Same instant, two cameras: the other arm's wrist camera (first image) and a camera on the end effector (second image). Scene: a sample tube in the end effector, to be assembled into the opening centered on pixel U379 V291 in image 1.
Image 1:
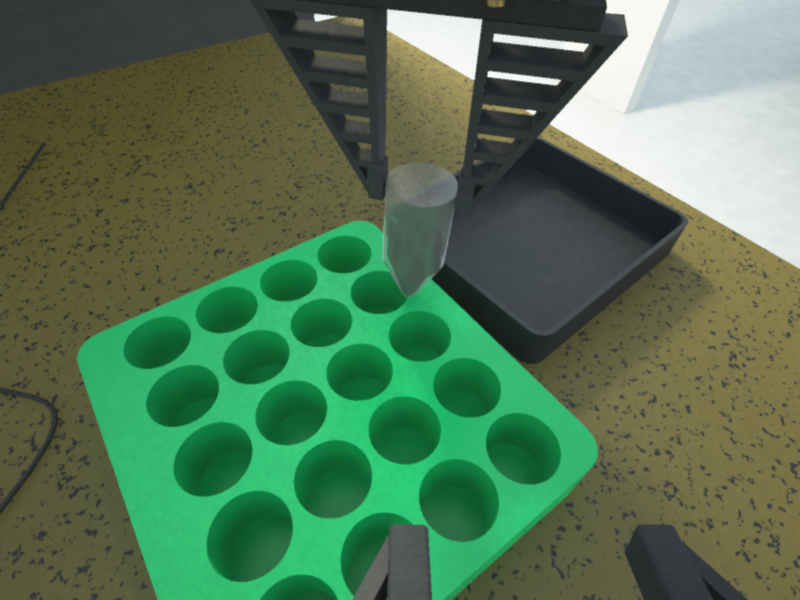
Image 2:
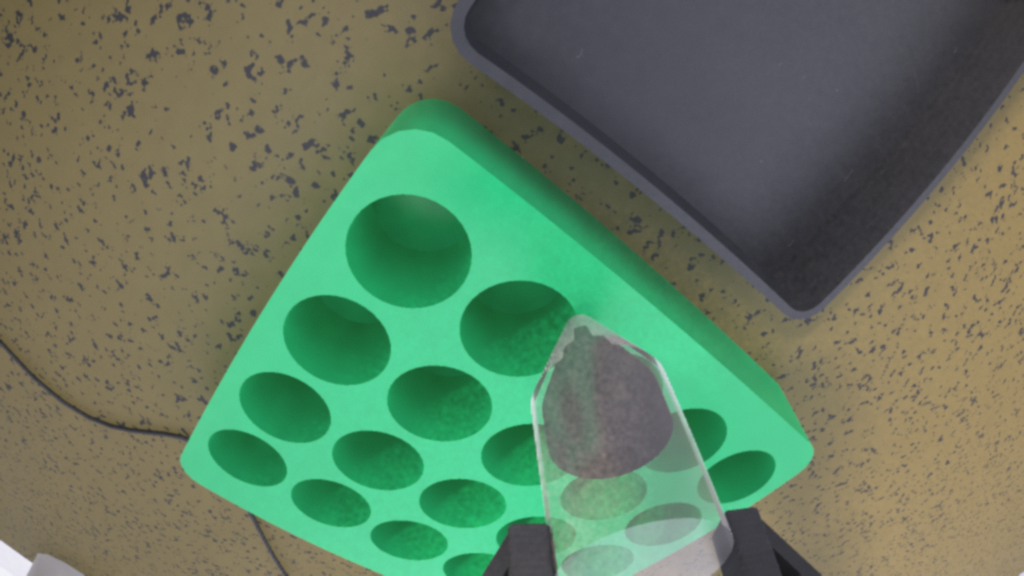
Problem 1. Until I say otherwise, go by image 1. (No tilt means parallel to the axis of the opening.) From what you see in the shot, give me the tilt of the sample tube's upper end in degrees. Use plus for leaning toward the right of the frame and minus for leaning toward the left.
3°
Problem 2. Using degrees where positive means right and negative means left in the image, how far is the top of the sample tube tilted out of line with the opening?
3°
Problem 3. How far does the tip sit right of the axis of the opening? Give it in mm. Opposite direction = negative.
13.5
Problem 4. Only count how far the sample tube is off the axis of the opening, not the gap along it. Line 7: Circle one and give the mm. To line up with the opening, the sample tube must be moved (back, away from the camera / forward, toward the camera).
Back, away from the camera, 1.2 mm
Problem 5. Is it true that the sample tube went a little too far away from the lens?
No
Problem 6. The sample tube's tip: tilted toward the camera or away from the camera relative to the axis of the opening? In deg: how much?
1° away
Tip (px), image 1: x=408, y=292
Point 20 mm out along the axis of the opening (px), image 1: x=378, y=260
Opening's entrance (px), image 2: x=519, y=331
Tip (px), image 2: x=579, y=326
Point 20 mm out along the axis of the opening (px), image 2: x=521, y=392
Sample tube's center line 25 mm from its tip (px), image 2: x=602, y=405
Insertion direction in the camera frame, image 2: [0.00, -0.52, 0.86]
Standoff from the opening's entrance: 1.2 mm
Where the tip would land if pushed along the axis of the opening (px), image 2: x=579, y=323
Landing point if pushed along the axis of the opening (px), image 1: x=408, y=293
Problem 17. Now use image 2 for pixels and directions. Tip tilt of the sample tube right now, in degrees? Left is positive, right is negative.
+3°
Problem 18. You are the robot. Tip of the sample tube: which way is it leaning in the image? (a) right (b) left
b
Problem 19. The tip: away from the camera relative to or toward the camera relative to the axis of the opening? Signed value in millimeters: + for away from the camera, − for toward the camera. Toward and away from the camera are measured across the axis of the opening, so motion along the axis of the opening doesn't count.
-0.1
